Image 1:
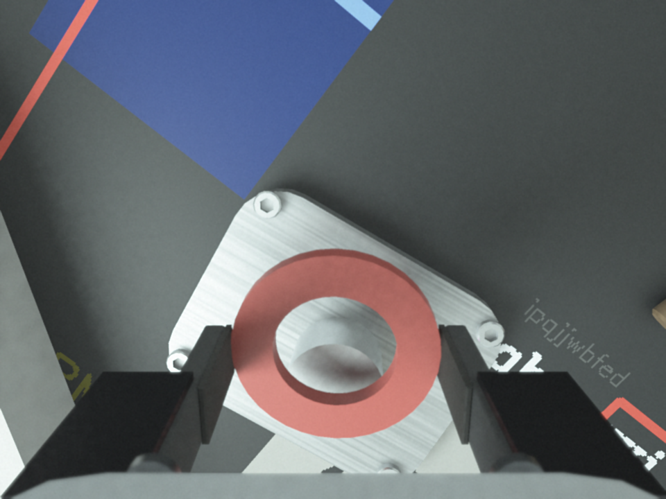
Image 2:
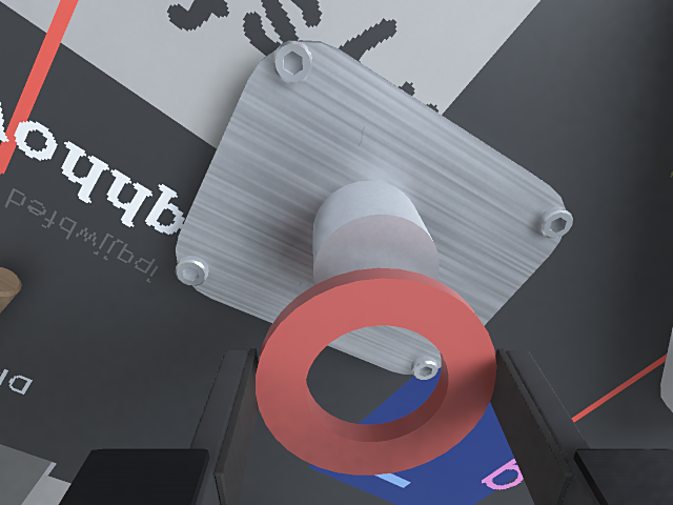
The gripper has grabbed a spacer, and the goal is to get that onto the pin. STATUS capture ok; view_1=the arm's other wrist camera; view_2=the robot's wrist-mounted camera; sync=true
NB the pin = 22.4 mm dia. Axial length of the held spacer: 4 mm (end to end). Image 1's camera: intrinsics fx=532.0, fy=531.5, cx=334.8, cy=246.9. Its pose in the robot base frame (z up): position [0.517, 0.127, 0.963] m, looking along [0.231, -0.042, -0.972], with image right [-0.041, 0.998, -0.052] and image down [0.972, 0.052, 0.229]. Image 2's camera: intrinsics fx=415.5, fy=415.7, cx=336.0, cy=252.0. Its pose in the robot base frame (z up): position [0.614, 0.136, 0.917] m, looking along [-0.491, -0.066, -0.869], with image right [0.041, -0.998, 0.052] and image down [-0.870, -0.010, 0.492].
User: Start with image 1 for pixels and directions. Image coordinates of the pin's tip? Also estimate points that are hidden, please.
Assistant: (333,390)

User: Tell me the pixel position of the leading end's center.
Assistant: (336,342)

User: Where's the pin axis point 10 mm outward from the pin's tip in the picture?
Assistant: (331,414)

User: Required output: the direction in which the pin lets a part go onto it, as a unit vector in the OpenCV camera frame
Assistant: [0.05, -0.23, 0.97]

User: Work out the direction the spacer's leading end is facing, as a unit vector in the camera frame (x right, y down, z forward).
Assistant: [0.06, -0.35, 0.93]

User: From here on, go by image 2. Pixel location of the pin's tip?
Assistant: (376,272)

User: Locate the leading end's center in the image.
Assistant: (373,371)

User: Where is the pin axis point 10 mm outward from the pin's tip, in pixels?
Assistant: (385,306)

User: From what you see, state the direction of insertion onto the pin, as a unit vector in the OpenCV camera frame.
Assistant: [-0.05, -0.49, 0.87]

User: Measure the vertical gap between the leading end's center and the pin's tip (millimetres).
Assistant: 8.7

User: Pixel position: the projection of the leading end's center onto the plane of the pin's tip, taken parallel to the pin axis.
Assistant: (368,338)

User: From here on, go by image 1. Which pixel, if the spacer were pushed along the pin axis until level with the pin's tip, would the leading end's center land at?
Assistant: (338,326)

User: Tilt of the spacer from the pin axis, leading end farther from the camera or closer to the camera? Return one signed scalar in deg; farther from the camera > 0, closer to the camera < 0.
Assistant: -7

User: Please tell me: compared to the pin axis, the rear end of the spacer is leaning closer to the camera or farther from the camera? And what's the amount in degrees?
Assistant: 7° farther

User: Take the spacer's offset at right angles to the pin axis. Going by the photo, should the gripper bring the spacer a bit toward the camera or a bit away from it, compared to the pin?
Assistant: A bit away from the camera, 15.3 mm.

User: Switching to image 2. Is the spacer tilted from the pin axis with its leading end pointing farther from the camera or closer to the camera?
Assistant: farther

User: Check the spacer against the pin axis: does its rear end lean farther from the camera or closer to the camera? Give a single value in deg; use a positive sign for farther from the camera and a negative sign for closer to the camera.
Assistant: -7

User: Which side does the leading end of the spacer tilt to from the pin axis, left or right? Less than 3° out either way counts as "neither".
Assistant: neither

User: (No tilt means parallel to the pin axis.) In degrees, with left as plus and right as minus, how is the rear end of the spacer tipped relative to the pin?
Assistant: -2°
